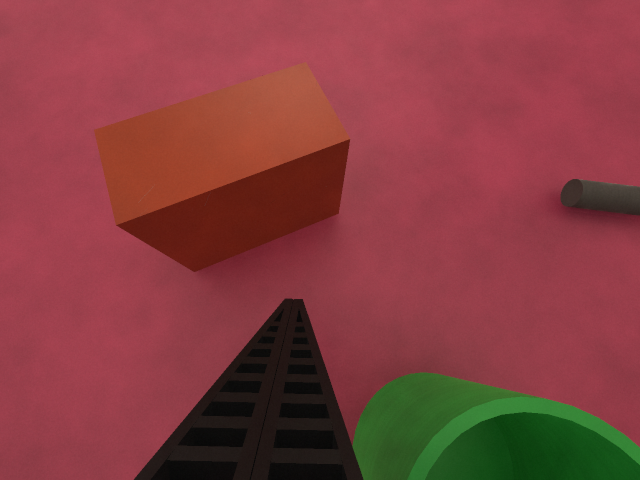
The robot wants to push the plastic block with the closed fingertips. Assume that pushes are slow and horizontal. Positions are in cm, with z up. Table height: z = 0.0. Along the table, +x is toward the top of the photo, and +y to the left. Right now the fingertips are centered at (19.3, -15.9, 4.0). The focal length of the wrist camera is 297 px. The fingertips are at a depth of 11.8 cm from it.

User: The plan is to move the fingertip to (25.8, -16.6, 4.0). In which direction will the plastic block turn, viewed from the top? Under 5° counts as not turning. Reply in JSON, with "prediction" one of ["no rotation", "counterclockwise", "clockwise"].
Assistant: {"prediction": "counterclockwise"}

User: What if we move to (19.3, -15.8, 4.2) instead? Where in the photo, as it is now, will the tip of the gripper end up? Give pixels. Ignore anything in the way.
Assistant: (291, 307)

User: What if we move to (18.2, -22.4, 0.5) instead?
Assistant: (429, 338)

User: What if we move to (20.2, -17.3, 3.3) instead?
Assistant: (327, 289)
